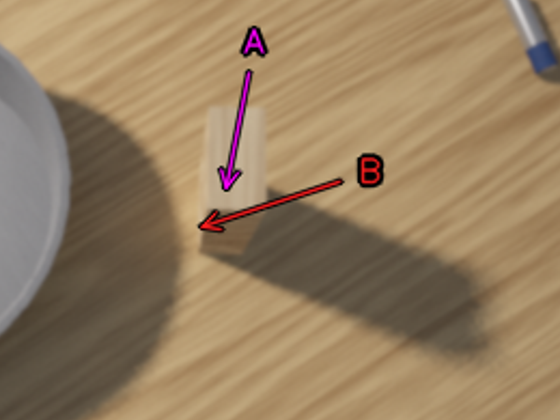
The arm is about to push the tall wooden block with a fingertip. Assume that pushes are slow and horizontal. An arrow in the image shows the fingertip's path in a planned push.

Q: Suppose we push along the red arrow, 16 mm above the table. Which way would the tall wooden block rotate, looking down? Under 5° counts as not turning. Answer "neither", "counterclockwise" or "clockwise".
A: clockwise
